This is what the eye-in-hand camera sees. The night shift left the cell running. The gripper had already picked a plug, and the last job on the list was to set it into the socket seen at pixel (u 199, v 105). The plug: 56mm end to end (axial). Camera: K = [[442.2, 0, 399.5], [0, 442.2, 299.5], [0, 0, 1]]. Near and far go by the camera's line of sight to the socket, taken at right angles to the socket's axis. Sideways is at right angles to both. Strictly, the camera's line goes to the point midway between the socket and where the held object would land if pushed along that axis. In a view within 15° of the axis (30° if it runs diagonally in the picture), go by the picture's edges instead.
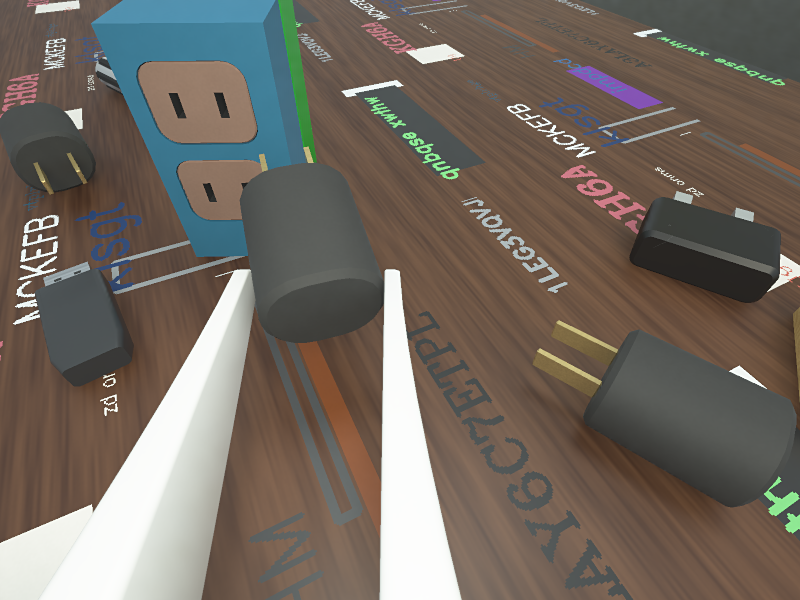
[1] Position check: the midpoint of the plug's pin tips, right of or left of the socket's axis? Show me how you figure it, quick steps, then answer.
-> Leading end at (285, 158), socket at (199, 105)
Gap along the axis ≈ 10.1 mm
Pushed straight in, it lands at (290, 141)
Its miss has a component of 97.5 px right
Scale that way ≈ 3.72 px/mm
Offset = 97.5 / 3.72 = 26.2 mm
=> Right

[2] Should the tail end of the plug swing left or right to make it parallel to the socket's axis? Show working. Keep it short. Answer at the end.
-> Leading end at (285, 158)
50 mm back along its center line: (320, 292)
If it were straight, that would be at (251, 279)
The difference has a component of 69.2 px right
At about 4.47 px/mm, that's 69.2 / 4.47 = 15.5 mm
Its tail end leans asin(15.5 / 50) = 18° that way, so its leading end points left
=> Left

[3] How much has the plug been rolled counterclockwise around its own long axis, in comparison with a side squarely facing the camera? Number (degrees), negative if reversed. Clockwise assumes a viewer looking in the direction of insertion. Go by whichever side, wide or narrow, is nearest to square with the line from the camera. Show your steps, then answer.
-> Across its leading end, its midline runs from (261, 162) to (309, 154)
Square to the camera, that would run from (261, 163) to (309, 153)
So it's rolled about 2° clockwise
=> -2

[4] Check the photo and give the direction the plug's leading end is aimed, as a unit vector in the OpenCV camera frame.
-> [-0.30, -0.80, 0.53]

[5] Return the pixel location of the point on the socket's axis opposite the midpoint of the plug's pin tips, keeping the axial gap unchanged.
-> (189, 122)

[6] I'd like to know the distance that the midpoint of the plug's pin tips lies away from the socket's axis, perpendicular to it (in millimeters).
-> 26.5
